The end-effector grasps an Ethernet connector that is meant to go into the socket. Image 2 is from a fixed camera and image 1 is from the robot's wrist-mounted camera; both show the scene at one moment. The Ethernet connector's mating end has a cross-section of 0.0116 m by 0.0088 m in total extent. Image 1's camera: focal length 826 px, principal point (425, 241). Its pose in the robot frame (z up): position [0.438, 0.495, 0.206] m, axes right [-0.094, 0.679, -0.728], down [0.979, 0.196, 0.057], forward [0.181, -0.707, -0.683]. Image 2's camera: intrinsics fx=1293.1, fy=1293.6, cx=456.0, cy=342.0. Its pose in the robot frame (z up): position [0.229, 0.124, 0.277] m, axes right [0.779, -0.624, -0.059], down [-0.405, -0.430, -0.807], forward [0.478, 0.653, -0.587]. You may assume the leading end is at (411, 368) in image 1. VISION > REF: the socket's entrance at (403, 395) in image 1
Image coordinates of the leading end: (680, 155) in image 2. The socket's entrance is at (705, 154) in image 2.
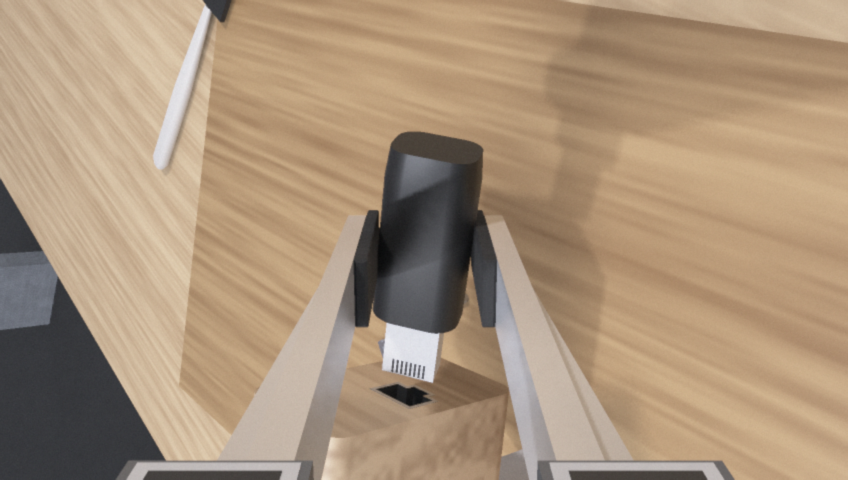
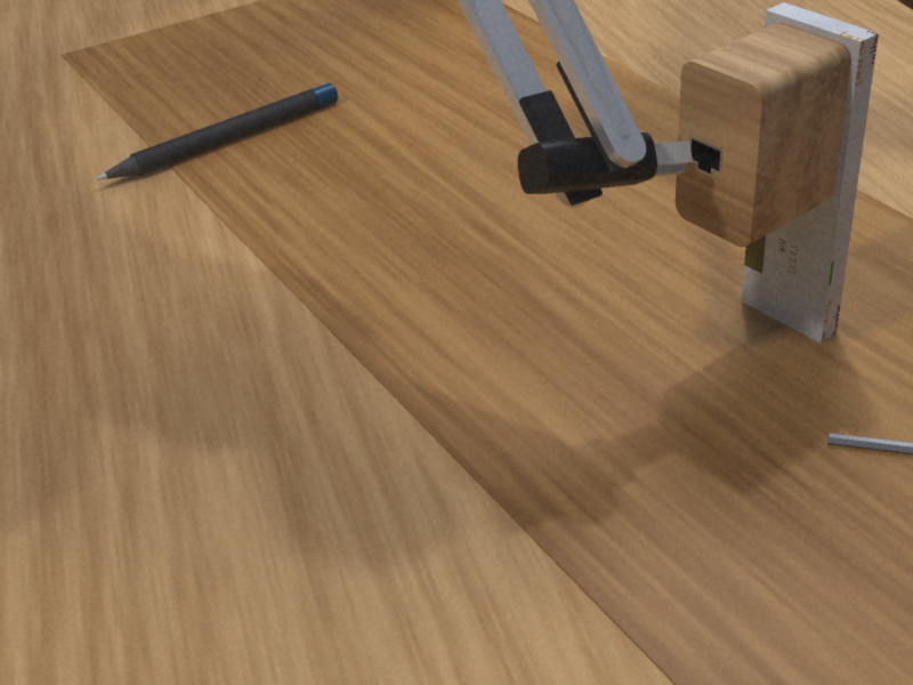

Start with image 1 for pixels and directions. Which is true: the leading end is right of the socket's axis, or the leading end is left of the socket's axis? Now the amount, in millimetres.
1.1 mm right
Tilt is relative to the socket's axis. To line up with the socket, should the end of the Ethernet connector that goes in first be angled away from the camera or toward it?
toward
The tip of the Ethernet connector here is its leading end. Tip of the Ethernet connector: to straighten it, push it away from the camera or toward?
Toward
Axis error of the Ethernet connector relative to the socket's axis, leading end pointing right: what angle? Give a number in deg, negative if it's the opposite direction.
-1
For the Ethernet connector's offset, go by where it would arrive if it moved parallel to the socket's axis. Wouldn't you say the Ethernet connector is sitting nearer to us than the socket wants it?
Yes
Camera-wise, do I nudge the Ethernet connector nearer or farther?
farther
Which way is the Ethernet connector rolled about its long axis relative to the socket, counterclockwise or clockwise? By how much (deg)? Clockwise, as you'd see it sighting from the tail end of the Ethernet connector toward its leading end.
34° counterclockwise
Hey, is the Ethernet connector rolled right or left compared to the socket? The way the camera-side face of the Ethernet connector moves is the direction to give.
Right
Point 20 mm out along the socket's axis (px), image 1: (411, 310)
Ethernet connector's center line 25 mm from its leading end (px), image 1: (422, 272)
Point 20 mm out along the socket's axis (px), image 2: (660, 176)
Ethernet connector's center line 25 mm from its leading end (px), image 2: (613, 161)
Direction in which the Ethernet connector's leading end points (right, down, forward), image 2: [0.90, -0.14, 0.42]
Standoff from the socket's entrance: 7.7 mm
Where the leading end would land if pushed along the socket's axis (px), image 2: (697, 146)
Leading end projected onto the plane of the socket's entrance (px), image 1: (408, 401)
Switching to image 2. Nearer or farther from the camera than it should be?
farther
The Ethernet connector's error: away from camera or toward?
Away from the camera.
